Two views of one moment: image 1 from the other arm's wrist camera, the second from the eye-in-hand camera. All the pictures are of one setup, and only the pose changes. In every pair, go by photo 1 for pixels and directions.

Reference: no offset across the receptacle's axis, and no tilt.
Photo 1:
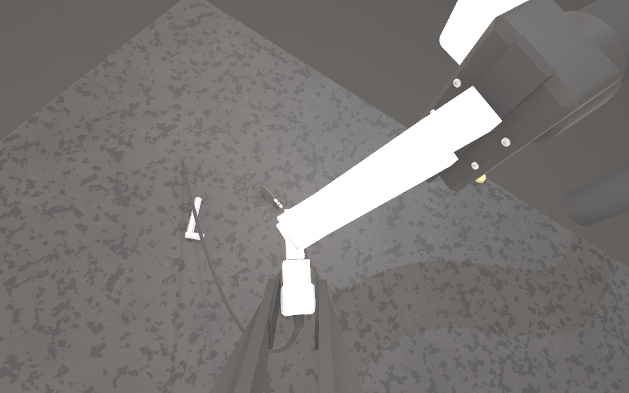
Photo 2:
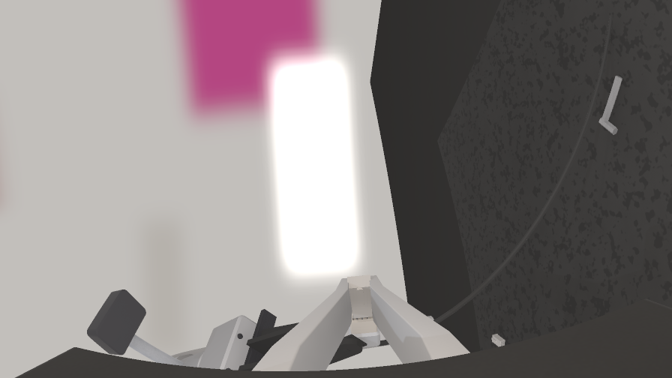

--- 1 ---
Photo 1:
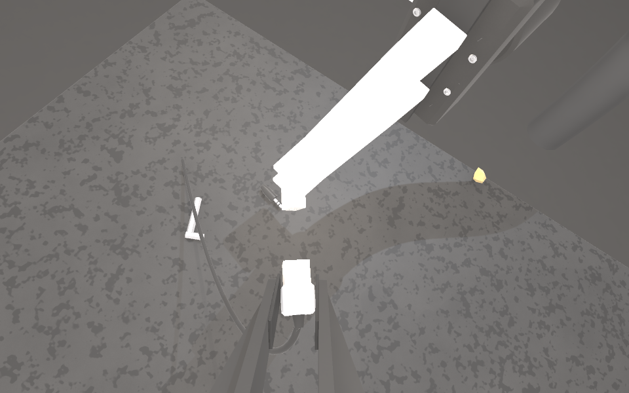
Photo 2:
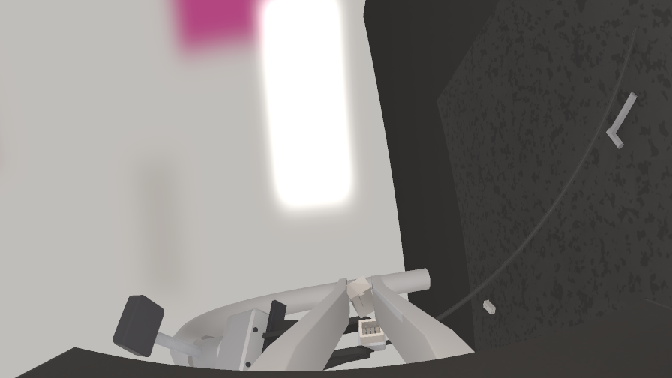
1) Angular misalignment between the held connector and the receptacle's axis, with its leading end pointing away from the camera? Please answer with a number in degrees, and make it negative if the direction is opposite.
7.5
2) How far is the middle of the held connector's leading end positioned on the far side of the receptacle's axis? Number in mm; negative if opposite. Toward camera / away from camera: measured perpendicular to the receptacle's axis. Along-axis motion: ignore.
-2.2
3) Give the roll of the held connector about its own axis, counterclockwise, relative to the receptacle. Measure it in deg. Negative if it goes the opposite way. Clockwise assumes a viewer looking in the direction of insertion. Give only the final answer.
24.3
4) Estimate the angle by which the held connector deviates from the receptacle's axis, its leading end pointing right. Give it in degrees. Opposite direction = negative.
-1.2
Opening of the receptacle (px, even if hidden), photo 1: [295, 262]
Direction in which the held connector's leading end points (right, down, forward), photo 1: [0.05, 0.98, -0.18]

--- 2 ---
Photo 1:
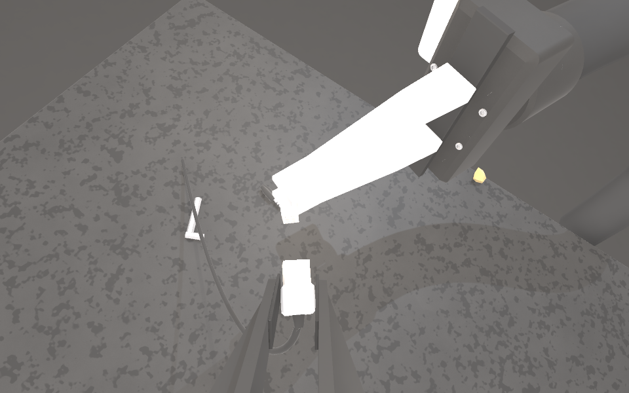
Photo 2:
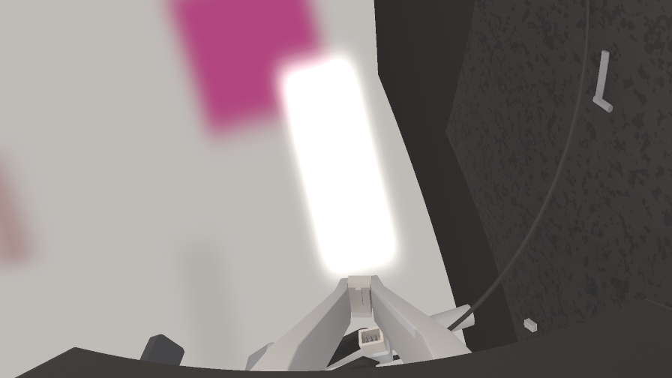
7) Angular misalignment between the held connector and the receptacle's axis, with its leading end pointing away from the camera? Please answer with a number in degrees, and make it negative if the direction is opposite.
-10.6
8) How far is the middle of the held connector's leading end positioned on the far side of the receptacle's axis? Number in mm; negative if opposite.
0.5
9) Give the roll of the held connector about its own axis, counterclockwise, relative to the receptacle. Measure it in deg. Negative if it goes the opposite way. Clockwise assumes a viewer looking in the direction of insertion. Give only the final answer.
-8.2
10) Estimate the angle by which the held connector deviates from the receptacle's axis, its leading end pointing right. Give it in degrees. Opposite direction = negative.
1.2
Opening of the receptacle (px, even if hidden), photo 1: [295, 262]
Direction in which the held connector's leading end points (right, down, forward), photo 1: [0.10, 0.87, -0.48]

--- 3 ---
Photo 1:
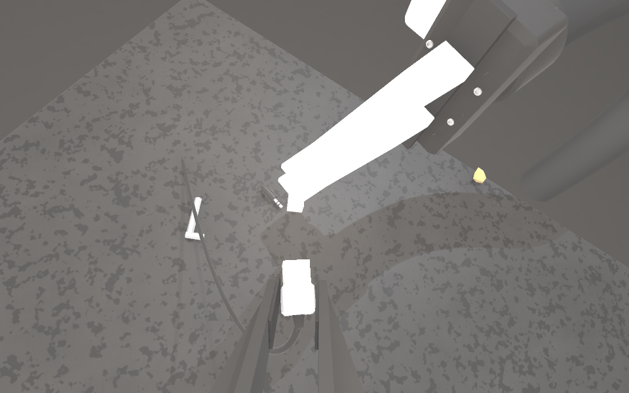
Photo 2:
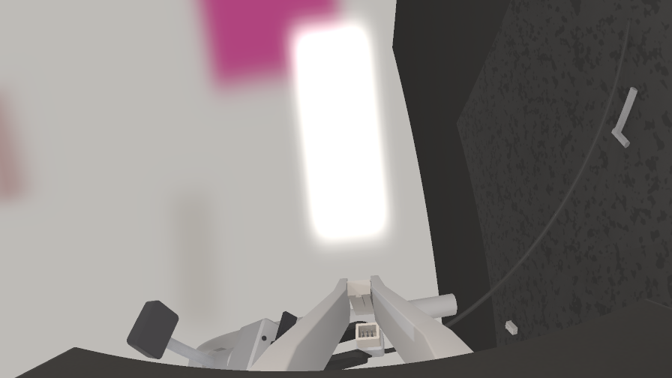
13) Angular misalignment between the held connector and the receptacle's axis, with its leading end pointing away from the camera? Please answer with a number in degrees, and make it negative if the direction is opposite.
-0.2
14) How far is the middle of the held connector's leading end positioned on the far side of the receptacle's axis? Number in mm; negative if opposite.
2.4
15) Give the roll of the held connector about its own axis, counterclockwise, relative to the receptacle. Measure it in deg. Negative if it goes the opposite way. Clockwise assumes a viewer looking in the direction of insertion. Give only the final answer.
-0.3
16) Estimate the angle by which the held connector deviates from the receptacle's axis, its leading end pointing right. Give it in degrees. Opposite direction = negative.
-8.8
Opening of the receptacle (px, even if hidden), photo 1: [295, 262]
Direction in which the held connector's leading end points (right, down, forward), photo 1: [-0.08, 0.94, -0.32]

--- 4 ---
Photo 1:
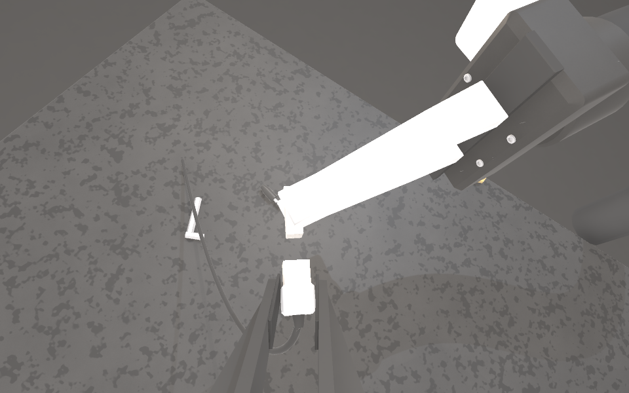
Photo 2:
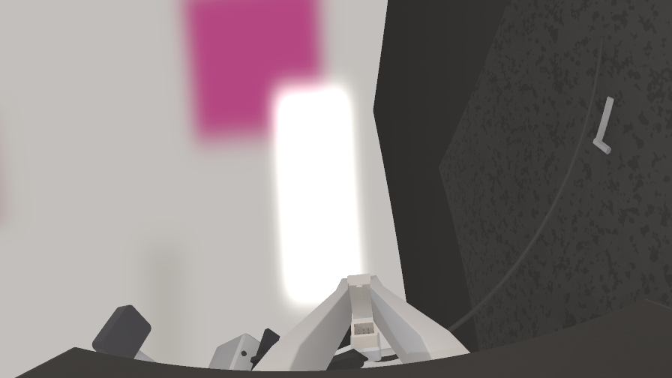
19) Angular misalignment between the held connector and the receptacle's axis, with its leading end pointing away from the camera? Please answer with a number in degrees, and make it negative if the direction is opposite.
0.1
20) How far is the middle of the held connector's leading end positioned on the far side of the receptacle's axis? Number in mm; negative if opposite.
0.0
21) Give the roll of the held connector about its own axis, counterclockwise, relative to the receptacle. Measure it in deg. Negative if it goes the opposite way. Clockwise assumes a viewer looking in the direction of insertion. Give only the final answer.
0.0
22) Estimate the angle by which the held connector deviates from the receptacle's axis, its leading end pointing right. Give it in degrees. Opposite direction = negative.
0.4
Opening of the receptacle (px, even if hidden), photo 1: [295, 262]
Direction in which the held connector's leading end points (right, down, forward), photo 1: [0.08, 0.95, -0.31]
